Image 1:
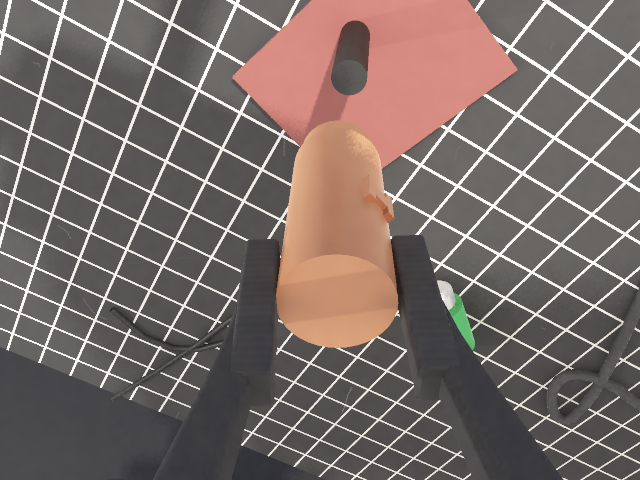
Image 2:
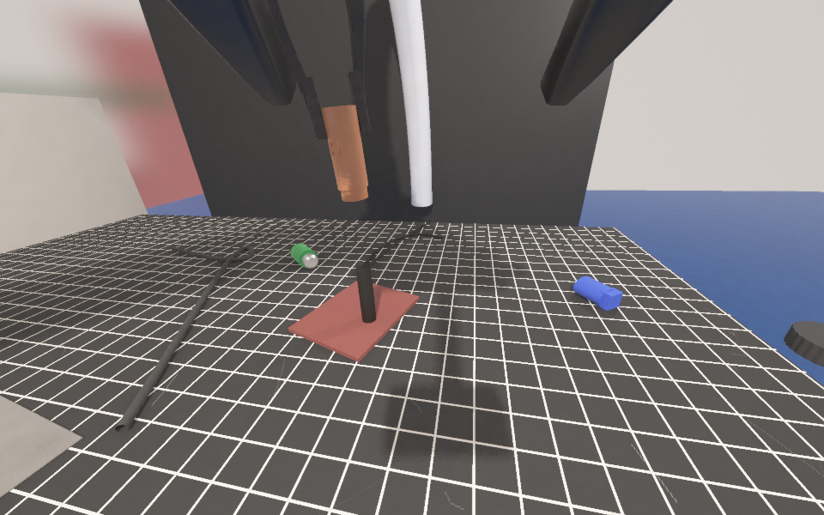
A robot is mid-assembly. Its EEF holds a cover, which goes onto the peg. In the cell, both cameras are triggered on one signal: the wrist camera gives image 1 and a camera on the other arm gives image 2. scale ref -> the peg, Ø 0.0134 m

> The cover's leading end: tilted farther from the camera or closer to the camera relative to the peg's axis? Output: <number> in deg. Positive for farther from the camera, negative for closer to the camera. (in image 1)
1

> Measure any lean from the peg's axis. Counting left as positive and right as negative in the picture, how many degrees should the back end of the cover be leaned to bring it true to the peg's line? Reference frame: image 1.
3°

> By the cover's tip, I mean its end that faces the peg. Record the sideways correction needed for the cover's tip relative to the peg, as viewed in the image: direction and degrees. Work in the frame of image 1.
Right, 3°

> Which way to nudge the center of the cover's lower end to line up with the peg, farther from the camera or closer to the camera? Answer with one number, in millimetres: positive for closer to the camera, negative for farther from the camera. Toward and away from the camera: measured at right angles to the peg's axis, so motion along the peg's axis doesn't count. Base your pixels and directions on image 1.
0.4
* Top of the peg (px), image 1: (349, 77)
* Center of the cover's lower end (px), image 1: (337, 153)
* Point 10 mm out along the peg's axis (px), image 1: (347, 87)
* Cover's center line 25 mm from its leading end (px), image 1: (337, 199)
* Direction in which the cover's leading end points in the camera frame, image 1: [0.03, -0.57, 0.82]
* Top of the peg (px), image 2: (363, 267)
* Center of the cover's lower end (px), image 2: (355, 198)
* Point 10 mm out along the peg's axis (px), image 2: (362, 257)
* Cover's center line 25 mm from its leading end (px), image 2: (349, 165)
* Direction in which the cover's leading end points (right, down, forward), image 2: [0.09, 0.89, 0.44]
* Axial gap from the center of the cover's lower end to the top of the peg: 61.3 mm
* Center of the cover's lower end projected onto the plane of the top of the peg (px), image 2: (363, 267)
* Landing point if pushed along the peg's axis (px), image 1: (348, 78)
